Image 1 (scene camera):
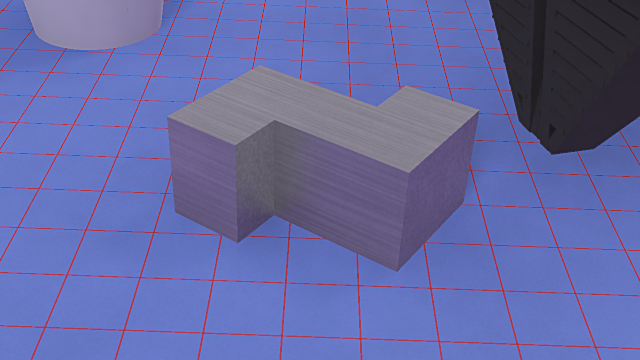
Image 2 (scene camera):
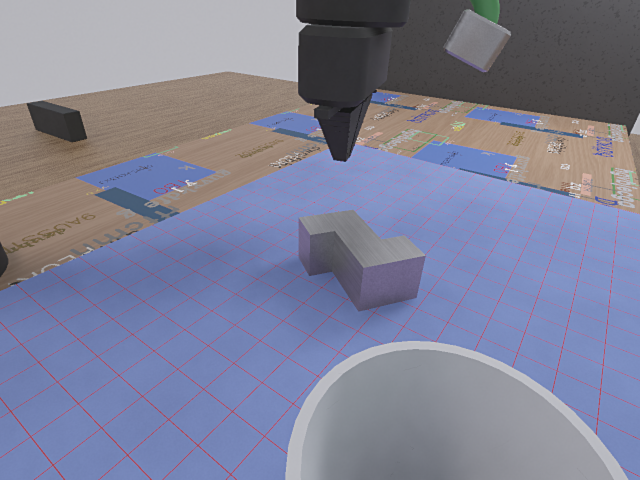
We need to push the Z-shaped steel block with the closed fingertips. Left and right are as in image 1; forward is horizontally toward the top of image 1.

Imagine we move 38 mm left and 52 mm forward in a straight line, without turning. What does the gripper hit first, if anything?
Nothing
